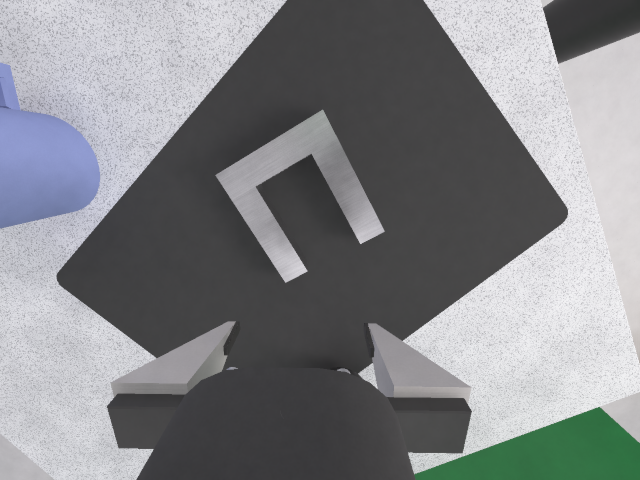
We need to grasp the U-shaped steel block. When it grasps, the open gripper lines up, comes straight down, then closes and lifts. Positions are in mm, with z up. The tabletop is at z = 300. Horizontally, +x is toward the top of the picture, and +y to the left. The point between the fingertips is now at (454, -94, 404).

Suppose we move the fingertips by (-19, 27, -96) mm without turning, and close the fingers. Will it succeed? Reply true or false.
false

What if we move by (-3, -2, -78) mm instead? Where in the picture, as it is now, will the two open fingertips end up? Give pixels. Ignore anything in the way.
(271, 271) and (352, 272)

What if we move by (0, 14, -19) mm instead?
(226, 306) and (335, 307)
